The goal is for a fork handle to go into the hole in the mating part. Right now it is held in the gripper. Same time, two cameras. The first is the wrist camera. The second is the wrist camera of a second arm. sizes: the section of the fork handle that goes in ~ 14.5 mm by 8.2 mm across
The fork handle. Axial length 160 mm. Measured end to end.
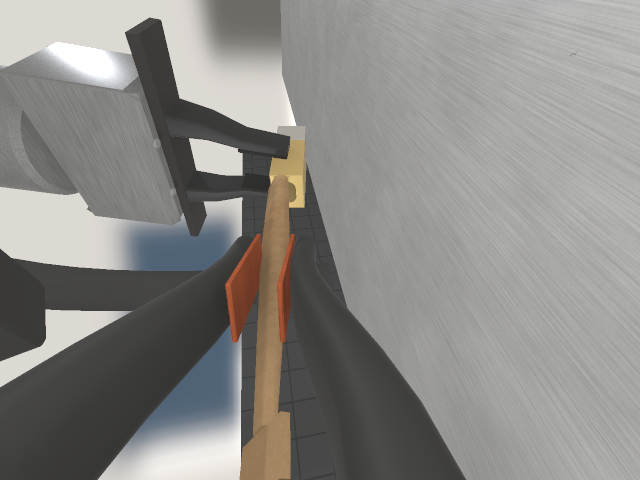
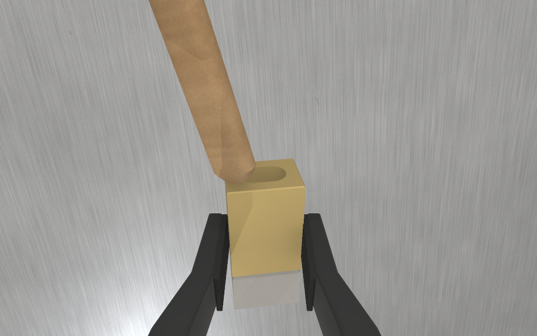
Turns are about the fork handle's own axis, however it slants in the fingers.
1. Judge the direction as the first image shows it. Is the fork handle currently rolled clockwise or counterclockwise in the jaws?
clockwise
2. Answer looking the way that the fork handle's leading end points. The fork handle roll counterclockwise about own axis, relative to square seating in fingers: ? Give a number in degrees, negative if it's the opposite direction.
-31
